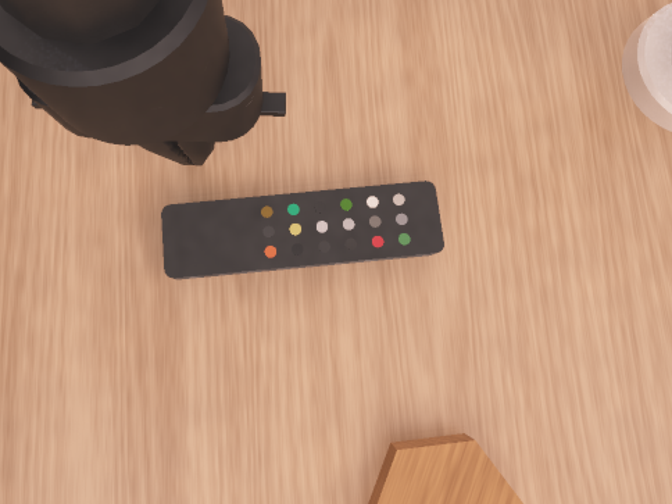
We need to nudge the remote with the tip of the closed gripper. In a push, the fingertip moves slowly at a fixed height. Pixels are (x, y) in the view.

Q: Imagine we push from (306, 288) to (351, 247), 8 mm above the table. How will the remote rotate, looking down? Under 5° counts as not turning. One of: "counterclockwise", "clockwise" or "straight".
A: counterclockwise
